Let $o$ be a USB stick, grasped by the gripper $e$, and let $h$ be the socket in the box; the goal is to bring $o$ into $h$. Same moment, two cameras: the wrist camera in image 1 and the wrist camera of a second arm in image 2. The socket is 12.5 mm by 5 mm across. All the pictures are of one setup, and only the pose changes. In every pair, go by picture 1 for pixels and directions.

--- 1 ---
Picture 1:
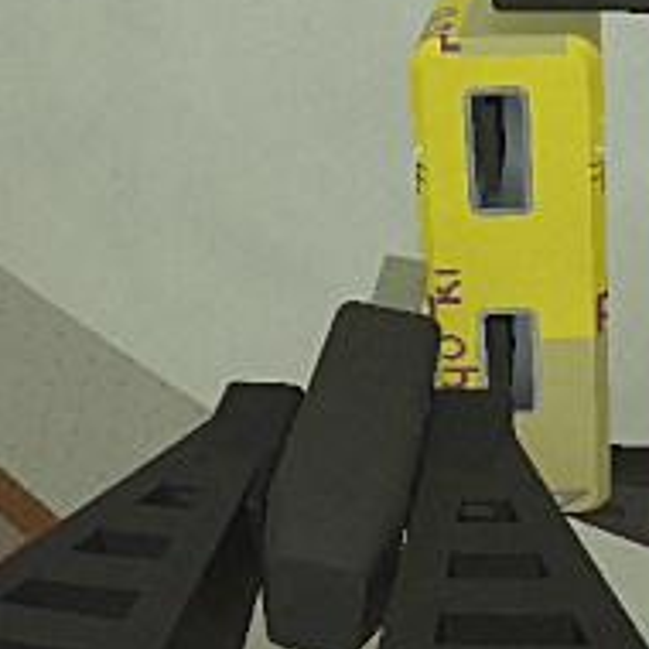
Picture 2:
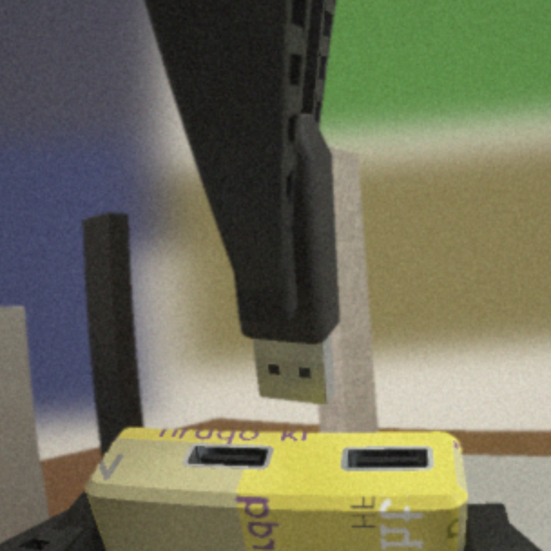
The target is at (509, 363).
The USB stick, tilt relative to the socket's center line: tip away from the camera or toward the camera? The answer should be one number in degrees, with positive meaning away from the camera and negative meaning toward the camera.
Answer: 0
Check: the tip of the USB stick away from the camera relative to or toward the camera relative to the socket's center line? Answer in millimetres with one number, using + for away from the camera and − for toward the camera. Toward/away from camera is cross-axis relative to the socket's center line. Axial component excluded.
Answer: -8
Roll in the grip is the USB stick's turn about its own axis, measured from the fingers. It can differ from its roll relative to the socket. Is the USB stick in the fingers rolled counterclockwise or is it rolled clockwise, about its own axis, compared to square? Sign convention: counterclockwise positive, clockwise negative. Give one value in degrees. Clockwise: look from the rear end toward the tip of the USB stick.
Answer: -13
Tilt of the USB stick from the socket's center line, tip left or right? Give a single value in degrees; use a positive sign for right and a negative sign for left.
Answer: 0
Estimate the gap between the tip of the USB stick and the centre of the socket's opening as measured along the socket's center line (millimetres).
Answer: 5 mm

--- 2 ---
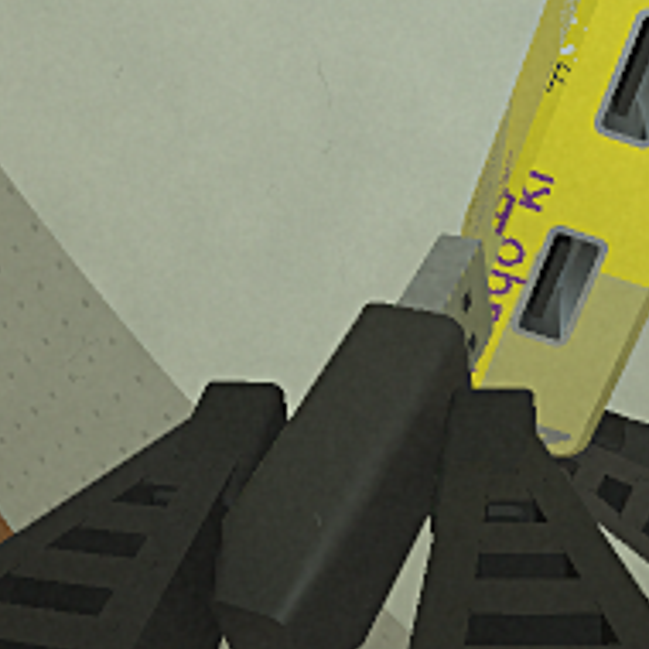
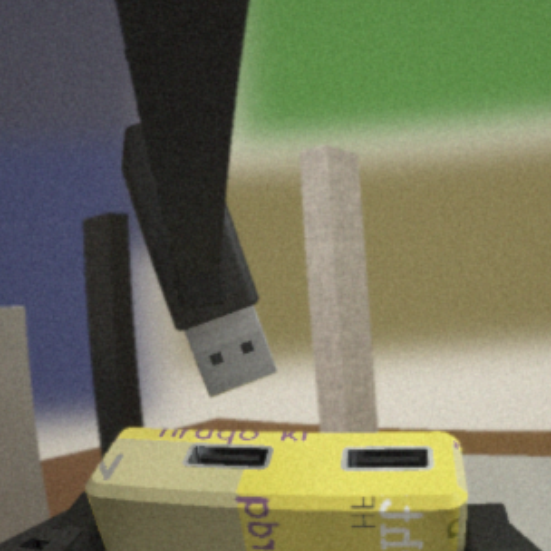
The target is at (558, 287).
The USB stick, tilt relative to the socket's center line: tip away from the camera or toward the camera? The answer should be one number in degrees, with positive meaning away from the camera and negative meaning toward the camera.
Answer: -14
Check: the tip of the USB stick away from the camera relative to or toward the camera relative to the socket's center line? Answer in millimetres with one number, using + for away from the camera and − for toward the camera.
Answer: -4
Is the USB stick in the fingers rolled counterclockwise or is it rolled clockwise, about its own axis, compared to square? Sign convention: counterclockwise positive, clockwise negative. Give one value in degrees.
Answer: 2
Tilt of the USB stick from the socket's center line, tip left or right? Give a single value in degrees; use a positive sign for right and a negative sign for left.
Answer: 14
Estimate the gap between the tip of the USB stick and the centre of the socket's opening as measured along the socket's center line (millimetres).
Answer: 8 mm

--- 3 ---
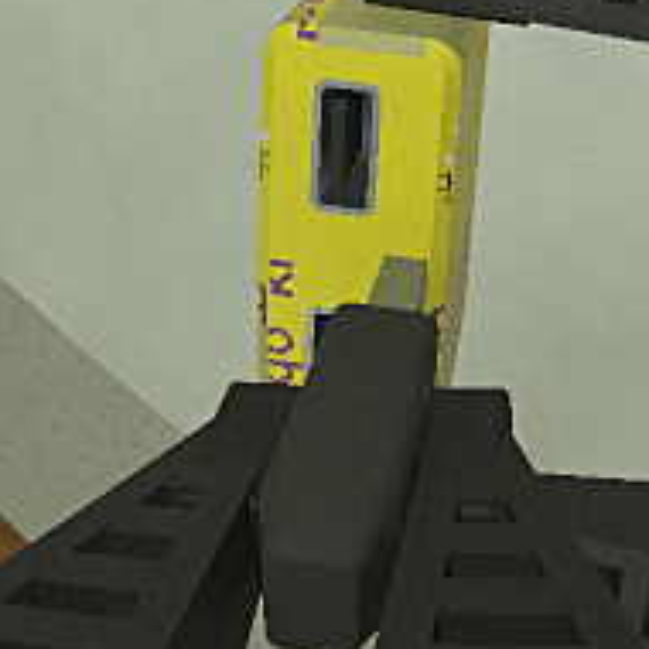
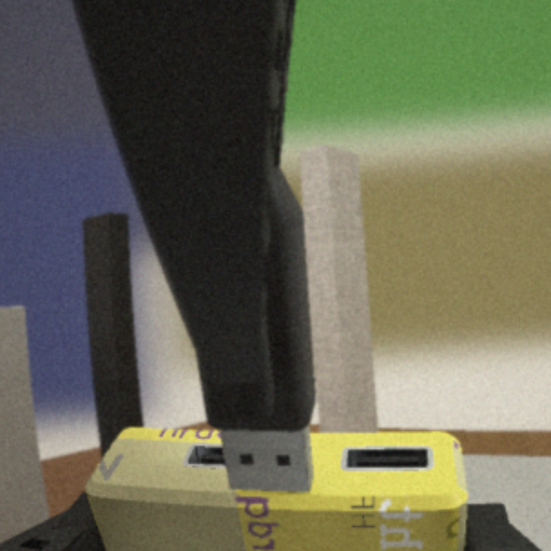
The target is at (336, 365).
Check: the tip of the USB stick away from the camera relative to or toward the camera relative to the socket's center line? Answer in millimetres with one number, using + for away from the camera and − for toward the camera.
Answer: -10
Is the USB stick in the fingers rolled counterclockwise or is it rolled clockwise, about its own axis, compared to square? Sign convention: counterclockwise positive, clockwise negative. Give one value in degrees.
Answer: -8
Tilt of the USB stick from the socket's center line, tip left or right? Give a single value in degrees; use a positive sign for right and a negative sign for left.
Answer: 1
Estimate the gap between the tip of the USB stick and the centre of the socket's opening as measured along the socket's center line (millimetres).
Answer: 0 mm
